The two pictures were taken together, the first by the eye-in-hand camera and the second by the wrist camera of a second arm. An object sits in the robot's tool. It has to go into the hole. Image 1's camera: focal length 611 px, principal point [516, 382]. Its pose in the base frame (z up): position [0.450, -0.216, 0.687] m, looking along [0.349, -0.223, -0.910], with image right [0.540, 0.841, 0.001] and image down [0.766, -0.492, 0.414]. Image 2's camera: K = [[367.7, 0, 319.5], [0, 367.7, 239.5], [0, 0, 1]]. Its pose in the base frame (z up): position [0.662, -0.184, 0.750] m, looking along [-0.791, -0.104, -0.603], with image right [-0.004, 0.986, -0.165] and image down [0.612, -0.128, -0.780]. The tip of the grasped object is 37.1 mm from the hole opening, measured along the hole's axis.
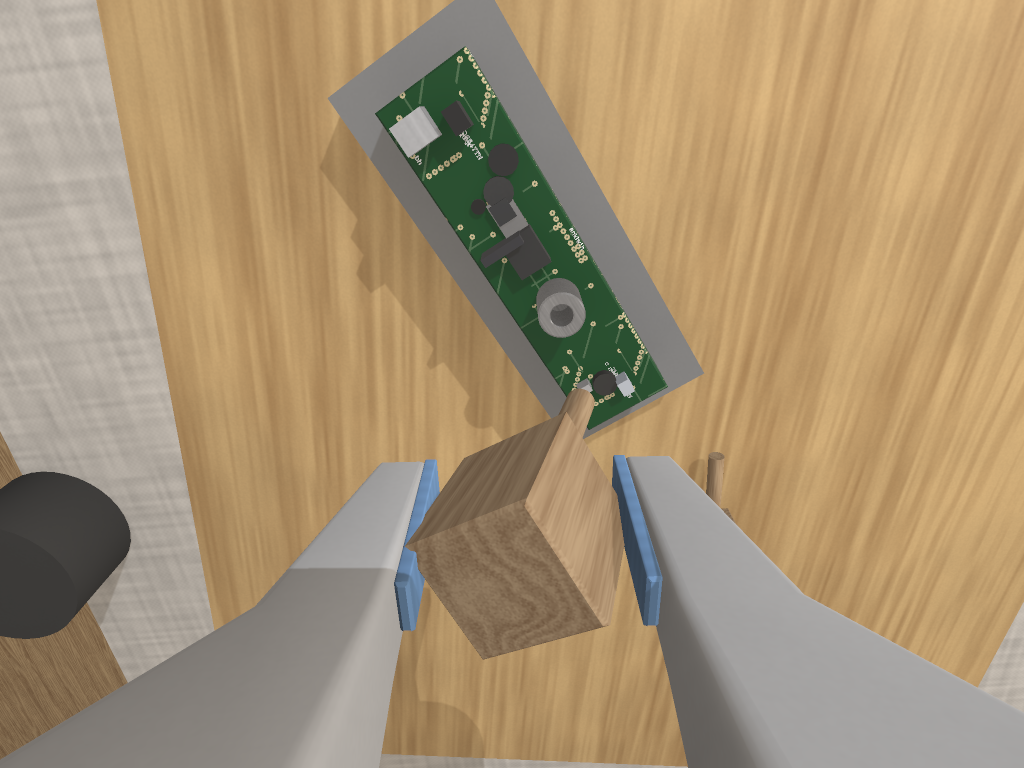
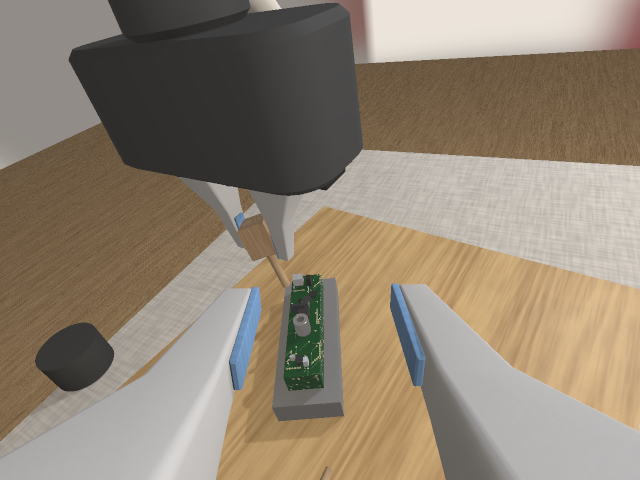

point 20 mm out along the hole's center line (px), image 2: [294, 299]
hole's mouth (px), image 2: [300, 318]
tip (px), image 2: [286, 285]
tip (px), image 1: [580, 401]
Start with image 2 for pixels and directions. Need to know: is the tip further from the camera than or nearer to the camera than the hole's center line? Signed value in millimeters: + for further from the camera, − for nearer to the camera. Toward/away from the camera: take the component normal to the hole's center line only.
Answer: -2.9
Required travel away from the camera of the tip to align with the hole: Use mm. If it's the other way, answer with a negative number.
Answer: 2.9
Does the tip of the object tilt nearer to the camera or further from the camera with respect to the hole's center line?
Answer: nearer
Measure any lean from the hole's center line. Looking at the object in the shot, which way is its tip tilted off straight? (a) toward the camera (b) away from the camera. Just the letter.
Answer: a
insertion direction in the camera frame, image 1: [0.00, -0.41, 0.91]
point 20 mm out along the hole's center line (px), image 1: [568, 347]
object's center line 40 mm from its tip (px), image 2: [258, 232]
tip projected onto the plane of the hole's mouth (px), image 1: [565, 330]
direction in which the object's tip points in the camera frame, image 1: [0.27, -0.38, 0.88]
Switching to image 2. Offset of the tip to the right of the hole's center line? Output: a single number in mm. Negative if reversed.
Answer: -2.1
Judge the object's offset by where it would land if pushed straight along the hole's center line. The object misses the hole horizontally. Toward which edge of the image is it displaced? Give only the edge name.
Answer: left
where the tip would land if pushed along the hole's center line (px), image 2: [298, 322]
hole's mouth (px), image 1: [561, 315]
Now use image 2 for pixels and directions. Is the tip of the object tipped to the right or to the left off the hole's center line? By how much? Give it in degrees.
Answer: right, 9°
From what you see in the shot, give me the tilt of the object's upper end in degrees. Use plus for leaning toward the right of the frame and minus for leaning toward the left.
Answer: -9°
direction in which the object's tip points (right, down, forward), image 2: [0.37, 0.82, 0.43]
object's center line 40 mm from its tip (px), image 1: [521, 542]
